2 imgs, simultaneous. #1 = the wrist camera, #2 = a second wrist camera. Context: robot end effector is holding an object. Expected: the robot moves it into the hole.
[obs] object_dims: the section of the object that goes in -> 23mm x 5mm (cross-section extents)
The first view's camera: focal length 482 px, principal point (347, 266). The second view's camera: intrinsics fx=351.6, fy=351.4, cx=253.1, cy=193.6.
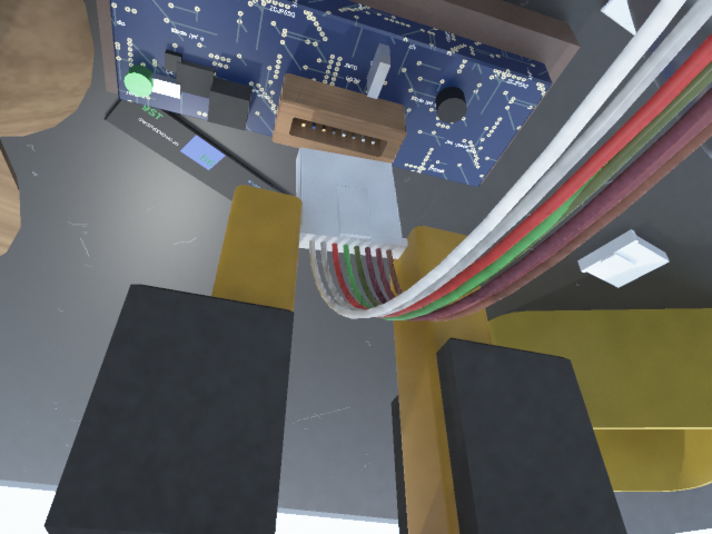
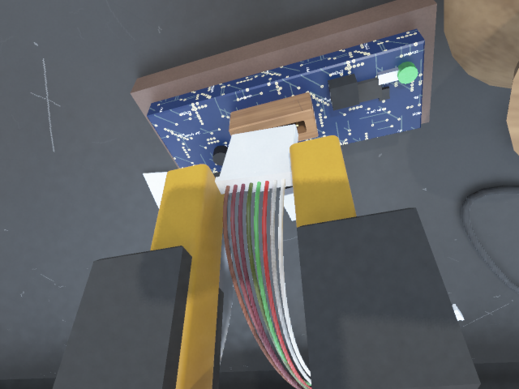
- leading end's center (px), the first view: (344, 161)
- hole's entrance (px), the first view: (338, 138)
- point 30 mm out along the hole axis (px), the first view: (334, 233)
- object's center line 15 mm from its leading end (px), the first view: (348, 211)
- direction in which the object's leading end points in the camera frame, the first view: [-0.07, -0.86, 0.51]
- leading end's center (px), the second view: (264, 135)
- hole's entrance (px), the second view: (273, 133)
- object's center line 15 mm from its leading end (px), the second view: (259, 162)
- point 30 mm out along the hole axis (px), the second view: (275, 195)
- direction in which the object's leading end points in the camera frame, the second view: [0.14, -0.71, 0.69]
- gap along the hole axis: 3.9 mm
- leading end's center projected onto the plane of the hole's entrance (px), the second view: (264, 128)
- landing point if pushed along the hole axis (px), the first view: (344, 151)
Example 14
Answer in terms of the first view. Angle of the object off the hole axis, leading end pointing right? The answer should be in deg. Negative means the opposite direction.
-5
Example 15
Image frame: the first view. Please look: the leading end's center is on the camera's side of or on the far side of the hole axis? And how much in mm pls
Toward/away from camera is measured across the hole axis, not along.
3.9 mm to the far side
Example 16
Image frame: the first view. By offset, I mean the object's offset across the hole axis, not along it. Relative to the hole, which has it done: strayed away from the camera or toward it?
away
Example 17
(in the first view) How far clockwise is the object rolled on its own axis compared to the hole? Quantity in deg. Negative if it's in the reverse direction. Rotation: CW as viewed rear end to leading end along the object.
1
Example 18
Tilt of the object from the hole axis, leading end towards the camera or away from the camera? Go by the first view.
towards
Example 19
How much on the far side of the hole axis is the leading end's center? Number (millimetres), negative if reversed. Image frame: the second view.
-2.6
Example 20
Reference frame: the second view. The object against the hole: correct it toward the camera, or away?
away
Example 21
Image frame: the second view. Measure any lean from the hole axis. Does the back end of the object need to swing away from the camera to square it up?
Yes
